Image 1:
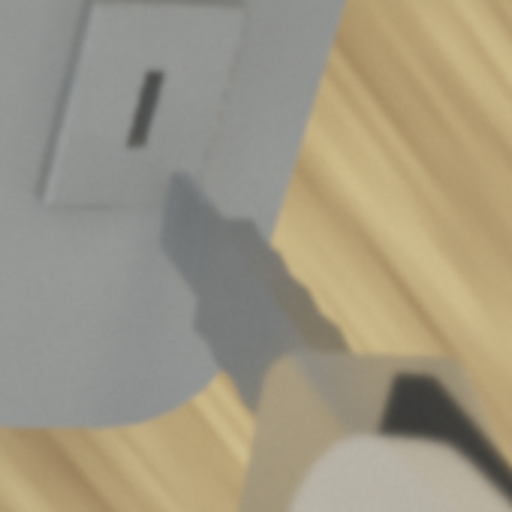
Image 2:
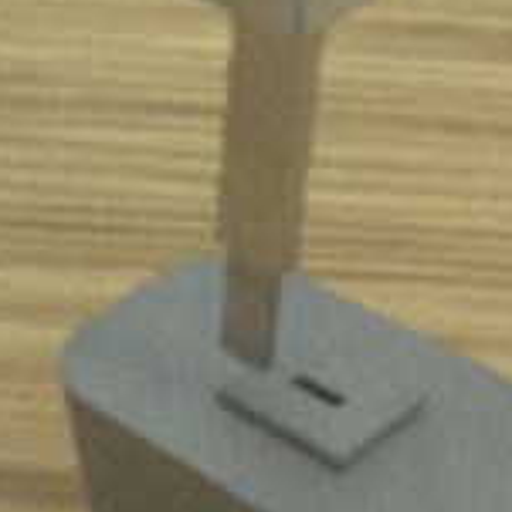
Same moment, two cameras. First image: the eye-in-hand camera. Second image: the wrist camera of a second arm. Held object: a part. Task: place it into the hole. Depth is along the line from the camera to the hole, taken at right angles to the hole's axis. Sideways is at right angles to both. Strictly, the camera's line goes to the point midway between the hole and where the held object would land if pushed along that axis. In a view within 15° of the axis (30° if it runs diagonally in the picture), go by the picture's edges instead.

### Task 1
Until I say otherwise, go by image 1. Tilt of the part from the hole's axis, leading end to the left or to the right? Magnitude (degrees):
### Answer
right, 1°
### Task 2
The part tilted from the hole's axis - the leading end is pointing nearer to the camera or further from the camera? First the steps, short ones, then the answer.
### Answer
If it were straight, the part would be seen about 37° from end-on
It's seen about 27° from end-on
Its rear end leans 37 - 27 = 10° nearer to the camera, so its leading end points further from the camera
So: further
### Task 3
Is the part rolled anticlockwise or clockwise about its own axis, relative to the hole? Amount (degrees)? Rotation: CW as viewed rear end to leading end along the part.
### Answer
anticlockwise, 3°
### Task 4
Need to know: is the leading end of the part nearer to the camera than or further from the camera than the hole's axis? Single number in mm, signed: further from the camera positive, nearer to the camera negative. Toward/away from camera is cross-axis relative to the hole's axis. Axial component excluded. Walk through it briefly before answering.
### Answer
Image 1: leading end at (173, 207), hole at (146, 111)
Image 2: leading end at (245, 358), hole at (317, 390)
Let g be the gap along the axis, d the offset away from image 1's camera, and s the offset to the right in image 1
s ≈ -2.9 mm
In image 1 it looks 7.1 mm out along the axis: 0.57 g + 0.82 d + 0.01 s = 7.1
In image 2 it looks 3.9 mm out along the axis: 0.77 g + 0.01 d - 0.64 s = 3.9
Solving: g = 2.6 mm, d = 6.9 mm
So: 6.9
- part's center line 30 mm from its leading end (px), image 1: (295, 374)
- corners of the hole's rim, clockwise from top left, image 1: (147, 72), (166, 72), (145, 149), (127, 148)
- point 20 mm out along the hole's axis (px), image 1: (252, 238)
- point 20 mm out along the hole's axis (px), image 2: (301, 228)
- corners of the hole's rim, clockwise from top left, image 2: (288, 381), (299, 373), (346, 399), (336, 406)
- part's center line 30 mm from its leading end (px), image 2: (270, 103)
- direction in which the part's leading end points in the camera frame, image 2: [-0.01, 0.79, 0.61]
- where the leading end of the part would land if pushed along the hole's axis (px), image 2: (247, 377)
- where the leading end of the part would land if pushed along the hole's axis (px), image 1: (161, 192)
